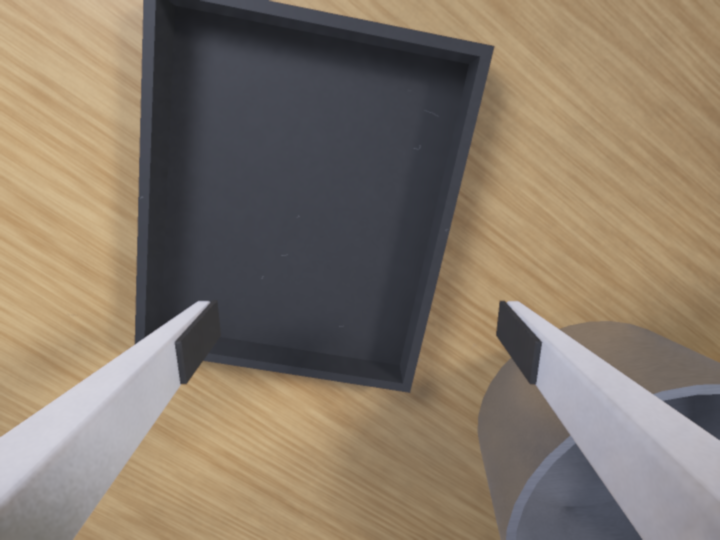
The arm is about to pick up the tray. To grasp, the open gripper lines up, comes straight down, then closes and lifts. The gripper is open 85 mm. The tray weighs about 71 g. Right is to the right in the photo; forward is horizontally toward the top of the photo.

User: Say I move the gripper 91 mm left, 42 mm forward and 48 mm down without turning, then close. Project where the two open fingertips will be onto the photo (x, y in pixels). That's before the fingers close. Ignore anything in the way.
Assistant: (12, 166) and (233, 166)

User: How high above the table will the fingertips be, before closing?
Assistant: 10 mm

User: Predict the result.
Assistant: It's held firmly, and lifts cleanly.

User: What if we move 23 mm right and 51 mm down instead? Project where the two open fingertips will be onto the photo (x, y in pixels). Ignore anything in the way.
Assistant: (312, 269) and (514, 269)

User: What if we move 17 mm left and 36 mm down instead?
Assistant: (205, 280) and (425, 280)

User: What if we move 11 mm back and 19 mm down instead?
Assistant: (239, 325) and (477, 325)

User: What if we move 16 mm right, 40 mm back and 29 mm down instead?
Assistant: (291, 381) and (504, 381)
